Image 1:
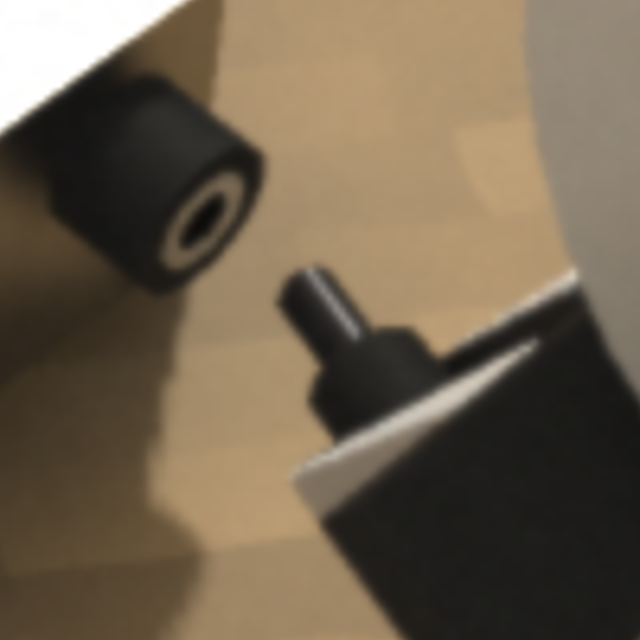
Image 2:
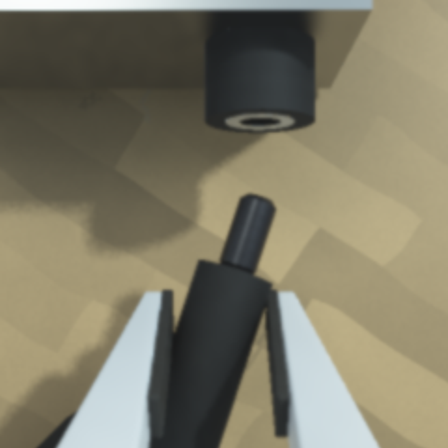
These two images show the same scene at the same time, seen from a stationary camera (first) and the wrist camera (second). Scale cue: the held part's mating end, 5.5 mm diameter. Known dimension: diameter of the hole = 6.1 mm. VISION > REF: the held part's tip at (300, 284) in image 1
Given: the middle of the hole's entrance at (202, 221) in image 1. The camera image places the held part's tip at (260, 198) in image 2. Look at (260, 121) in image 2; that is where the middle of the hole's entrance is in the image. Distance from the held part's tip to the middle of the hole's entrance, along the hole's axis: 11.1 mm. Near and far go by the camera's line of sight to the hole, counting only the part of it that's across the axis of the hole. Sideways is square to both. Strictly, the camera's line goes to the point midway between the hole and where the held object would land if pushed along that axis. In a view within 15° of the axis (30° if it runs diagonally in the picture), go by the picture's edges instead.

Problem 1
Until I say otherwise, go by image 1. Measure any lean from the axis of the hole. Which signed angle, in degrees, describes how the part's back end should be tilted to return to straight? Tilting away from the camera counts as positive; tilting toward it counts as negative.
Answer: +14°
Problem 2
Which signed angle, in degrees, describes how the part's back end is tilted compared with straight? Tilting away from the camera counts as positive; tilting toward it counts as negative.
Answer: -14°
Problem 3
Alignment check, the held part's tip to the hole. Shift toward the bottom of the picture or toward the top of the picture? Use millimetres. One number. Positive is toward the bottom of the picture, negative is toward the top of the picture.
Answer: 1
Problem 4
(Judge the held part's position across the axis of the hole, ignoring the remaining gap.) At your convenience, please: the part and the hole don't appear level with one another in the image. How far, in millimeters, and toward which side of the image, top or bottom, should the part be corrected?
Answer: Toward the bottom, 1 mm
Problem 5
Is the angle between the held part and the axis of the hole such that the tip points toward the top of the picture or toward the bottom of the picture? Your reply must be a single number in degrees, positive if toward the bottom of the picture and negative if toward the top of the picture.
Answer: -13
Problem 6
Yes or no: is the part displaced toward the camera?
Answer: Yes
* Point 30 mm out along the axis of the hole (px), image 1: (469, 430)
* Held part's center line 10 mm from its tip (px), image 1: (360, 366)
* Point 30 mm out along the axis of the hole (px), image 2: (260, 331)
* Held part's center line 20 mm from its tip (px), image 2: (215, 333)
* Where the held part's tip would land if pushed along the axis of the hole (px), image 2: (260, 119)
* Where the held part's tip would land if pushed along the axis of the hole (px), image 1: (203, 208)
